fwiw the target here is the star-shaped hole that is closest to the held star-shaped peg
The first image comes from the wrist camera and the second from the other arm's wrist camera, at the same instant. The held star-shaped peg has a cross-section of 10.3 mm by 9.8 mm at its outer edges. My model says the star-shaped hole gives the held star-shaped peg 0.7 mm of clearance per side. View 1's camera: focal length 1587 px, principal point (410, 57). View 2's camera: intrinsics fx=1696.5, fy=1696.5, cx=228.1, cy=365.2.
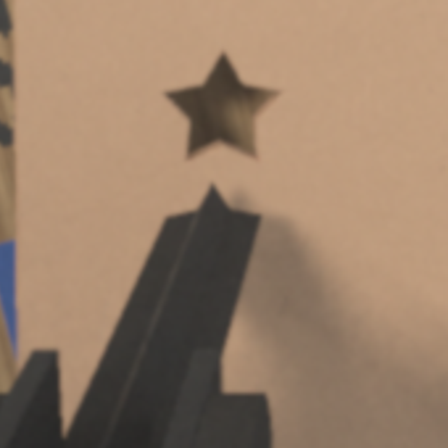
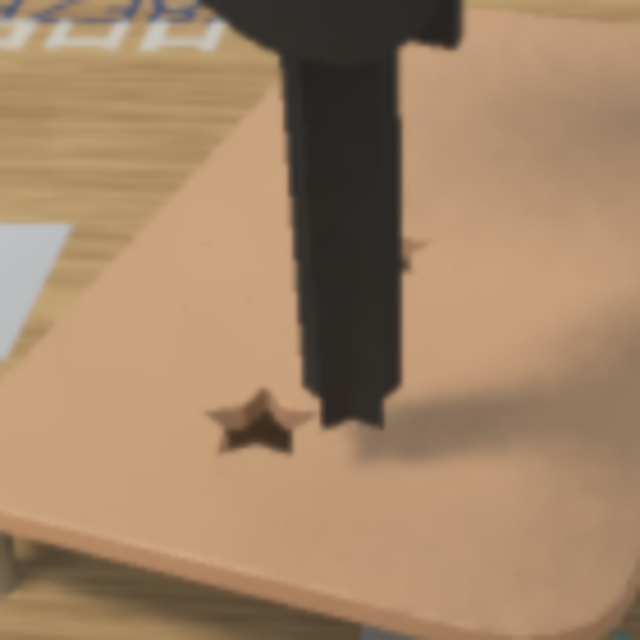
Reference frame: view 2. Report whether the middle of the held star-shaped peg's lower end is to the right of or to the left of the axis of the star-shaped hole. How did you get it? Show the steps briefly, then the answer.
Tip at (352, 398), star-shaped hole at (260, 422)
Gap along the axis ≈ 7.0 mm
Pushed straight in, it lands at (354, 451)
Its miss has a component of 92.8 px to the right
Scale that way ≈ 9.36 px/mm
Offset = 92.8 / 9.36 = 9.9 mm
Answer: right
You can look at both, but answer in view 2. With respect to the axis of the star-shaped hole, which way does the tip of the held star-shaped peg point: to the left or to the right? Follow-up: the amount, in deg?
0°
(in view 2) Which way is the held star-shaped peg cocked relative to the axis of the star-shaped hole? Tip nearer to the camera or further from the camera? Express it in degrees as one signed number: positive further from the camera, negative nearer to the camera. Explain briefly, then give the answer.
Tip at (352, 398)
30 mm back along its center line: (344, 180)
If it were straight, that would be at (341, 138)
The difference has a component of 34.9 px nearer to the camera
At about 5.23 px/mm, that's 34.9 / 5.23 = 6.7 mm
Its rear end leans asin(6.7 / 30) = 13° that way, so its tip points further from the camera
Answer: 13
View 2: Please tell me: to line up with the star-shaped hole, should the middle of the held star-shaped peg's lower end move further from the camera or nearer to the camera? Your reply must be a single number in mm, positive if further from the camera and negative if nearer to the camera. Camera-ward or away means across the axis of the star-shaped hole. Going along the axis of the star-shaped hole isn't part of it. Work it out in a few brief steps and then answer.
Tip at (352, 398), star-shaped hole at (260, 422)
Gap along the axis ≈ 7.0 mm
Pushed straight in, it lands at (354, 451)
Its miss has a component of 34.7 px nearer to the camera
Scale that way ≈ 5.71 px/mm
Offset = 34.7 / 5.71 = 6.1 mm
Answer: 6.1
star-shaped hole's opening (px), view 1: (223, 112)
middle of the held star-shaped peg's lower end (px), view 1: (214, 230)
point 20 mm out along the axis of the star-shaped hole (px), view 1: (242, 148)
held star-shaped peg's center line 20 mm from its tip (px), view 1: (189, 301)
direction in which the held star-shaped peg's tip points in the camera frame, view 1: [0.00, -0.23, 0.97]
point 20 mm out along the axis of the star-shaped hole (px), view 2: (247, 265)
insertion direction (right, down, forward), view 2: [0.08, 0.82, 0.57]
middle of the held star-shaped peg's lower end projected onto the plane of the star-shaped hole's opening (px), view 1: (209, 214)
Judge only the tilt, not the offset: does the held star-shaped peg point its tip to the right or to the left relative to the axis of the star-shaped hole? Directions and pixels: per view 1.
right
